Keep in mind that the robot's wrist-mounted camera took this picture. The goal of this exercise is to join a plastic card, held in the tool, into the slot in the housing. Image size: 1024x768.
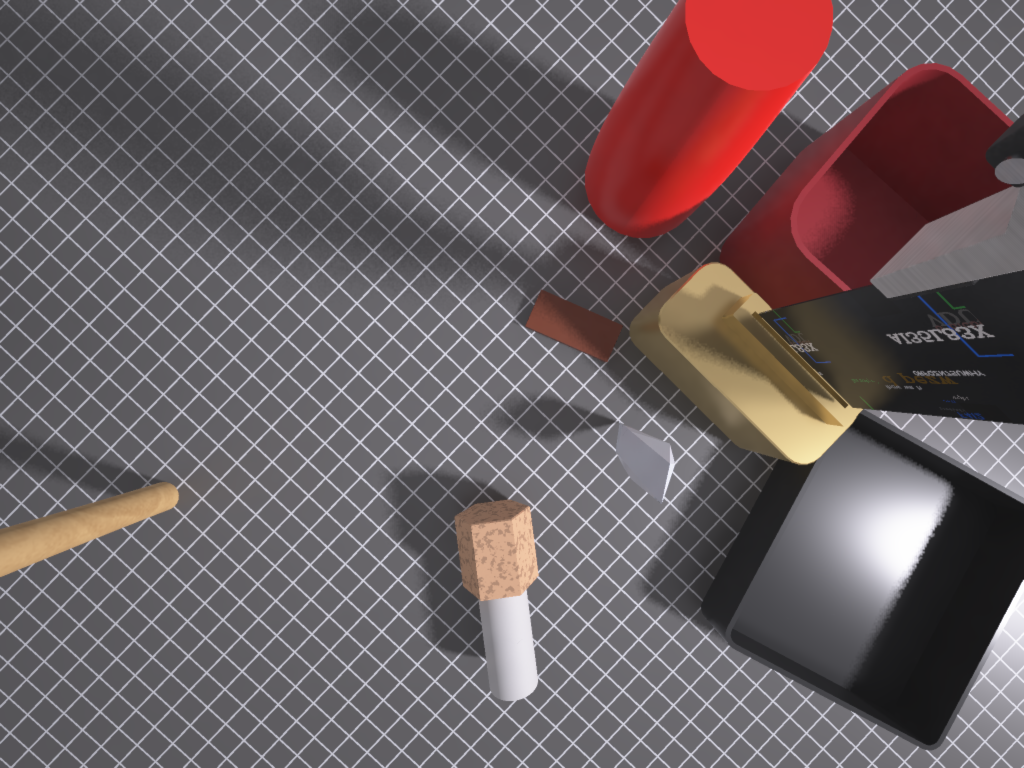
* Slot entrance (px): [800, 360]
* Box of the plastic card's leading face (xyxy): [760, 315, 851, 405]
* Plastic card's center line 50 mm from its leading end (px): [926, 354]
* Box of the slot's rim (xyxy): [751, 311, 848, 408]
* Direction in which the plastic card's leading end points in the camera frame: [0.01, -0.02, 1.00]
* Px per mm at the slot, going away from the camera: 2.4
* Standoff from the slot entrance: 3 mm
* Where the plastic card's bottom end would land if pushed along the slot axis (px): [800, 360]
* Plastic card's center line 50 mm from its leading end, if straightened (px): [933, 351]
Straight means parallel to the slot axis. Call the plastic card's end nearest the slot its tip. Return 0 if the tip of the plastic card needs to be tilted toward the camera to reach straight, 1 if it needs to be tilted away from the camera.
0
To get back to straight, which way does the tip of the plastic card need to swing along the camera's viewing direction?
Toward the camera
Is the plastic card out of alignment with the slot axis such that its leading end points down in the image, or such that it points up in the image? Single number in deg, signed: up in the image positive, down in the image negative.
1
